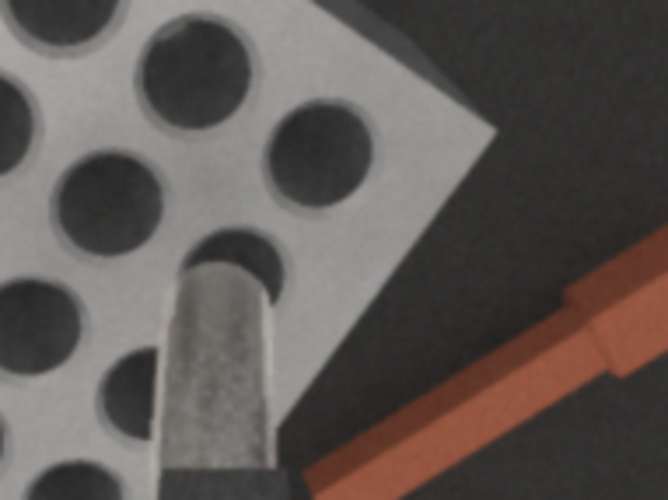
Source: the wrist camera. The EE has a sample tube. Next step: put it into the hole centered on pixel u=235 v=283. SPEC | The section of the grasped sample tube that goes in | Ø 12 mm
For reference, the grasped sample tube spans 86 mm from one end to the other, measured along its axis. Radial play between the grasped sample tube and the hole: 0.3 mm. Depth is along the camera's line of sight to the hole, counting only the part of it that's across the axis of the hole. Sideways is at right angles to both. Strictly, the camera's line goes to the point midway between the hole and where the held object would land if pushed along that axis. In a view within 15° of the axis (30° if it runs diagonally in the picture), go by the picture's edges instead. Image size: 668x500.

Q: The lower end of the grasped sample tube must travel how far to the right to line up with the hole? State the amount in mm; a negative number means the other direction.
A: 3.2
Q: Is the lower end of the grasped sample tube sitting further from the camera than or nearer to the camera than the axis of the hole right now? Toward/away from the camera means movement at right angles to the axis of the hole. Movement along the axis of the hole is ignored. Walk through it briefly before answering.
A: Tip at (216, 309), hole at (235, 283)
Gap along the axis ≈ 18.4 mm
Pushed straight in, it lands at (189, 247)
Its miss has a component of 52.7 px nearer to the camera
Scale that way ≈ 7.73 px/mm
Offset = 52.7 / 7.73 = 6.8 mm
Answer: nearer
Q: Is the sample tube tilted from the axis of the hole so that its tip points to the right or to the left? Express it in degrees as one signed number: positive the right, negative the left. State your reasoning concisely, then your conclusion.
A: Tip at (216, 309)
30 mm back along its center line: (213, 442)
If it were straight, that would be at (269, 434)
The difference has a component of 54.7 px to the left
At about 10.43 px/mm, that's 54.7 / 10.43 = 5.2 mm
Its tail end leans asin(5.2 / 30) = 10° that way, so its tip points to the right
Answer: 10
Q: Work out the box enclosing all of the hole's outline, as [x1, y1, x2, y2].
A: [185, 235, 286, 331]
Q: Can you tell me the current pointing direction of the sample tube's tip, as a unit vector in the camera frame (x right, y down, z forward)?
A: [0.02, -0.56, 0.83]
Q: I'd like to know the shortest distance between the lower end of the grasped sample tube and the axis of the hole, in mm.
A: 7.5 mm
